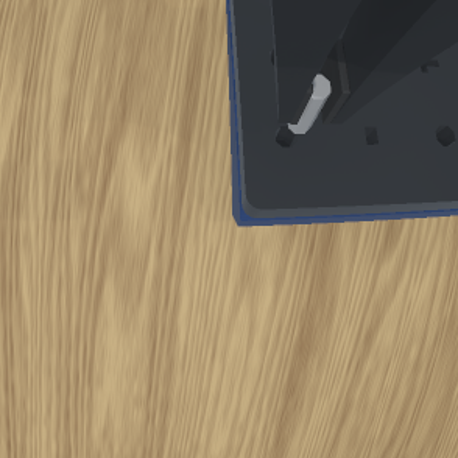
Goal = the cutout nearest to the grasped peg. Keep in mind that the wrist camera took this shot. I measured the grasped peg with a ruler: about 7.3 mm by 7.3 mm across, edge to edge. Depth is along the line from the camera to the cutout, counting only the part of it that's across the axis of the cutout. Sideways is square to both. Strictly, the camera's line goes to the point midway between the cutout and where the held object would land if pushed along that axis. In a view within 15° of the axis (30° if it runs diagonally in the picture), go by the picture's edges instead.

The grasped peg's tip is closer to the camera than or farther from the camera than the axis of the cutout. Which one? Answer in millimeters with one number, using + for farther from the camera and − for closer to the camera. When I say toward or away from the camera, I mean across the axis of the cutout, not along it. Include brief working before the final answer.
Tip at (298, 123), cutout at (286, 136)
Gap along the axis ≈ 7.1 mm
Pushed straight in, it lands at (294, 131)
Its miss has a component of 7.9 px farther from the camera
Scale that way ≈ 2.75 px/mm
Offset = 7.9 / 2.75 = 2.9 mm
Answer: 2.9
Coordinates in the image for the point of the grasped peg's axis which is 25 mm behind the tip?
(315, 89)
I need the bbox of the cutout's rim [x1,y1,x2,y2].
[274, 125, 297, 147]
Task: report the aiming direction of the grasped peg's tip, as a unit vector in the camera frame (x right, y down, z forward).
[0.02, 0.24, 0.97]
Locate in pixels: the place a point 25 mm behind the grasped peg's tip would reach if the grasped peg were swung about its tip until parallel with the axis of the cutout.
(316, 88)
